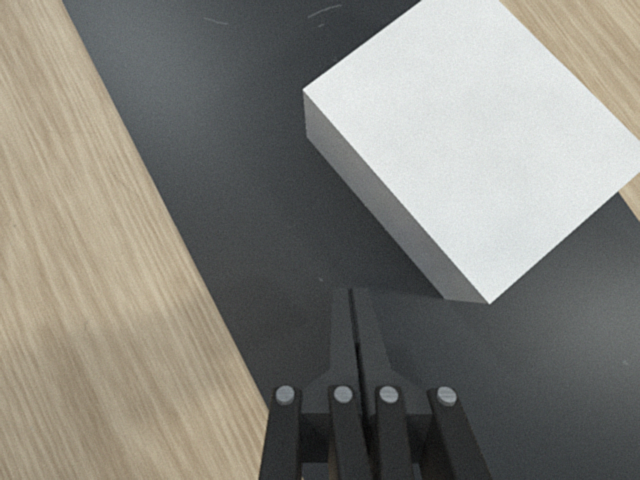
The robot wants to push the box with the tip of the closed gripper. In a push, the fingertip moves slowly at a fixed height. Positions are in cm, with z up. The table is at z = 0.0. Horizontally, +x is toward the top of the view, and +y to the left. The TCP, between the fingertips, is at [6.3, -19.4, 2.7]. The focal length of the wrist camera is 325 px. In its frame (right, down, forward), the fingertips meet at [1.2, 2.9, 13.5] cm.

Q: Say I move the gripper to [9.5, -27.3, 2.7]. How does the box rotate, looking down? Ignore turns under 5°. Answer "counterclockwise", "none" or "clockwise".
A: counterclockwise

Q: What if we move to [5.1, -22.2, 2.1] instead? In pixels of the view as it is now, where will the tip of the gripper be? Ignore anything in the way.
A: [411, 337]
